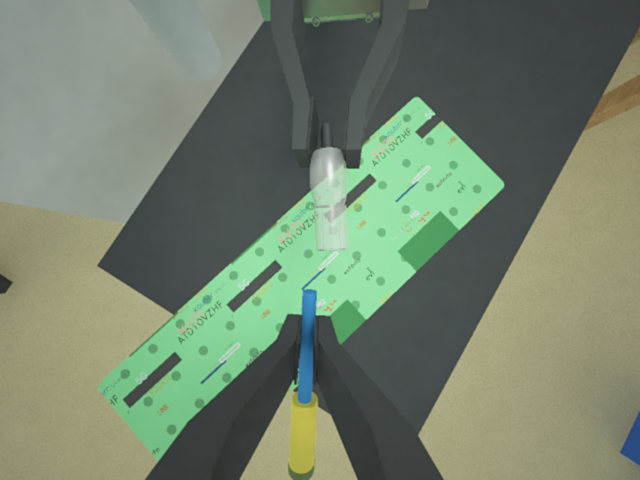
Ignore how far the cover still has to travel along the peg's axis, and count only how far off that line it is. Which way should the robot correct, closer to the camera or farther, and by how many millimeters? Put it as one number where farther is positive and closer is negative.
+6.3 mm
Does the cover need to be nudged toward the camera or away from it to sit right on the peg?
Away from it
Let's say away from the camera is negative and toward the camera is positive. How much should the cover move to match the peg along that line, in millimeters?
-6.3 mm
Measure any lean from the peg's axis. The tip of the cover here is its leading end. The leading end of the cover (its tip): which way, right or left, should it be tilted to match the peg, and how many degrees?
Left, 6°
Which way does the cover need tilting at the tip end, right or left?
Left
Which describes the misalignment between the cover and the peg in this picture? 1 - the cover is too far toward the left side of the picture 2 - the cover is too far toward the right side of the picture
2
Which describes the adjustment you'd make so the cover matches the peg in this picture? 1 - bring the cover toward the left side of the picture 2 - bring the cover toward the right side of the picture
1
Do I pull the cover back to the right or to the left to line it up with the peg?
left
